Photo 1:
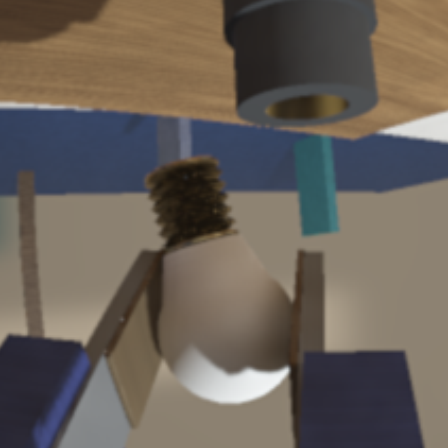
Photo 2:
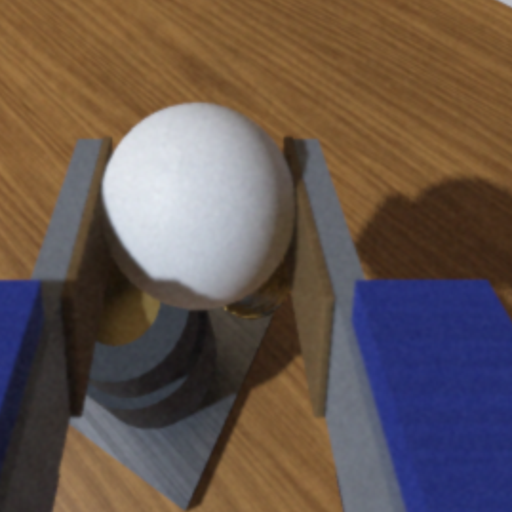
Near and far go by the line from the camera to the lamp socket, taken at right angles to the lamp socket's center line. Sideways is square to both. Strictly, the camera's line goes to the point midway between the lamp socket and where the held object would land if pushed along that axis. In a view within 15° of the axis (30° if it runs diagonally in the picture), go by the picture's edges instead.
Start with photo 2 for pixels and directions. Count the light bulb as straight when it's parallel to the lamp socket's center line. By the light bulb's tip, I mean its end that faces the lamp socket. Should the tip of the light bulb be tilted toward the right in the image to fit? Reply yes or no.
no
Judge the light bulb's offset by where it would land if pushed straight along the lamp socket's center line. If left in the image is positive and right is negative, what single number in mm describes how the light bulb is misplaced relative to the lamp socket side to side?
-26.4 mm
